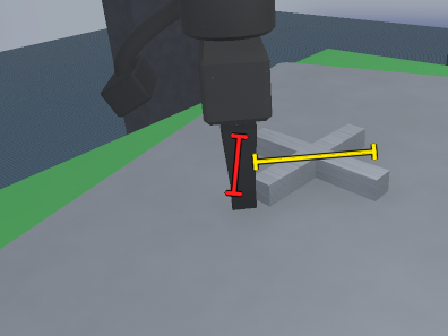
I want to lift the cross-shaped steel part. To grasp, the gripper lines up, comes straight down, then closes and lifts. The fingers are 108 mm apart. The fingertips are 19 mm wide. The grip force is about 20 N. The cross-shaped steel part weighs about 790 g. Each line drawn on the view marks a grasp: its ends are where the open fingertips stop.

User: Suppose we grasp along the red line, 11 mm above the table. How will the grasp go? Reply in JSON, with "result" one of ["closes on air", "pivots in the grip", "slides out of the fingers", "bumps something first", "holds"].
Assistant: {"result": "closes on air"}
